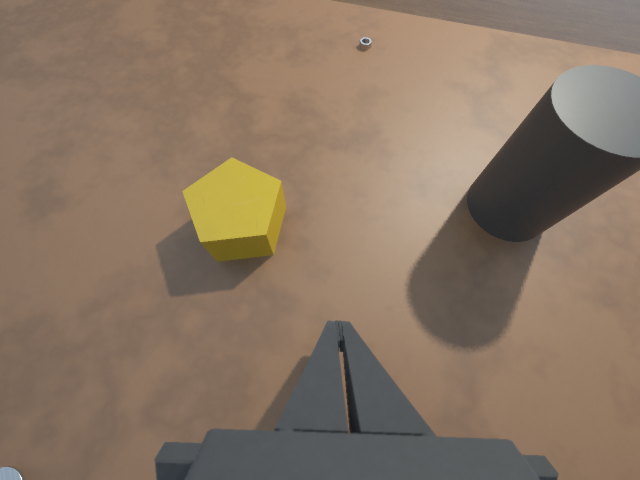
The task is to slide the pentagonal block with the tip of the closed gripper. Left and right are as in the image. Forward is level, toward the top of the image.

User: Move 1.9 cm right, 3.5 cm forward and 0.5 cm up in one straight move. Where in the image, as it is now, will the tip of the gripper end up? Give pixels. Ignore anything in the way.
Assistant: [371, 258]

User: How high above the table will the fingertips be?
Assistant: 2.4 cm

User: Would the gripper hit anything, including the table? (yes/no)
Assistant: no
